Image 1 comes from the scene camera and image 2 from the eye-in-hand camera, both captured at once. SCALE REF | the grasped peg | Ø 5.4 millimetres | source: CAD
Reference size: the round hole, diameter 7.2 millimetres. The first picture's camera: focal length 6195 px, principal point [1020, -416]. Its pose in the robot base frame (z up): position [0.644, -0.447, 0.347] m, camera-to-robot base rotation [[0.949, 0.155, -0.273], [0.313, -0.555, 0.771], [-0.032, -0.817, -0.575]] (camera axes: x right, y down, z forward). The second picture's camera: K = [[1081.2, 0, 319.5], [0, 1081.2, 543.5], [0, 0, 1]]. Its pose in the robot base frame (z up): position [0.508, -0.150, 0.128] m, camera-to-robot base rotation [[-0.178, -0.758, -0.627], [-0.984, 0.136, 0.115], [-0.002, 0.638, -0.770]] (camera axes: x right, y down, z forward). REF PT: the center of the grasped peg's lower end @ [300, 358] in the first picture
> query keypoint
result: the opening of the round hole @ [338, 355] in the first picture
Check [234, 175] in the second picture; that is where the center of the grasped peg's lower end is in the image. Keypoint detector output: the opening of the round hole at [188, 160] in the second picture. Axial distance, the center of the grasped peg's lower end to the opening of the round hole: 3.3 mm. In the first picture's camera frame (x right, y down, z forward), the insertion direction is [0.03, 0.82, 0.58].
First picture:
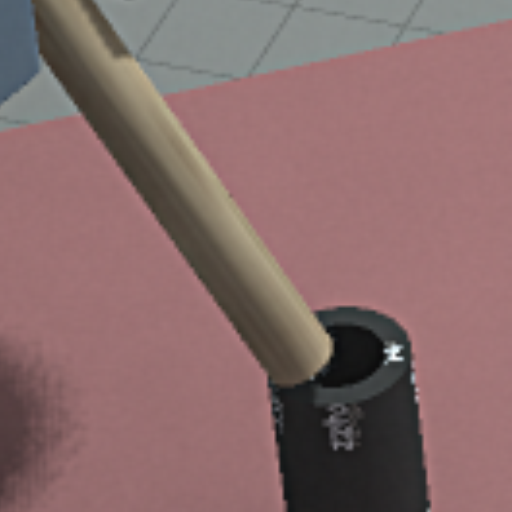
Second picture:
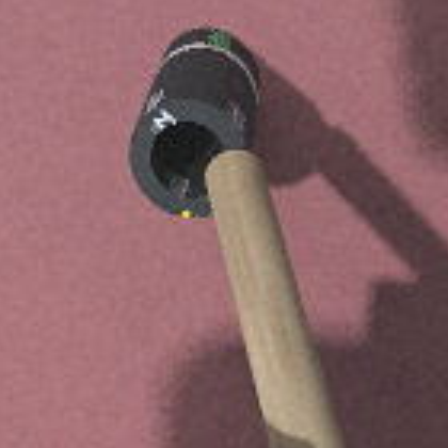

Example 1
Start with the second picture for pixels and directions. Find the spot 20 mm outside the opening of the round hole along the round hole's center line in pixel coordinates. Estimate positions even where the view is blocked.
[164, 252]
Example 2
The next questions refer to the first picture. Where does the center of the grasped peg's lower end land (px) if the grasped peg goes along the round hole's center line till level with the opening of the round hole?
[304, 390]
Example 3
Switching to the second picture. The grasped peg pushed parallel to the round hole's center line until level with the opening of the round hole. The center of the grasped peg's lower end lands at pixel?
[236, 162]
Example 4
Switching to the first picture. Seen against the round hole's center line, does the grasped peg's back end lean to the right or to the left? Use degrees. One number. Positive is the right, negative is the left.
-21.6
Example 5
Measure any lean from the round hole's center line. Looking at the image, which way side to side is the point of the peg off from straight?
Right
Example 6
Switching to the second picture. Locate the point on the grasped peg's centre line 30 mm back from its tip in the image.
[302, 427]
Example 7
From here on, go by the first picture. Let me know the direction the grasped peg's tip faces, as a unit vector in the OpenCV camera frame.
[0.39, 0.72, 0.57]
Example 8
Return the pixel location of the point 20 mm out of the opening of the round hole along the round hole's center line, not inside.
[312, 155]
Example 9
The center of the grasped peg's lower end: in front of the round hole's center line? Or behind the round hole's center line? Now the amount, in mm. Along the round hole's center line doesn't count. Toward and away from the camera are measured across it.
In front, 3.4 mm
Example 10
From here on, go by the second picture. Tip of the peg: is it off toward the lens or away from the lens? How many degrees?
Toward the lens, 13.9°
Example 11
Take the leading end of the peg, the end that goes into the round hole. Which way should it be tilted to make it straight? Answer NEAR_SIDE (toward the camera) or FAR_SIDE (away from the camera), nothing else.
FAR_SIDE
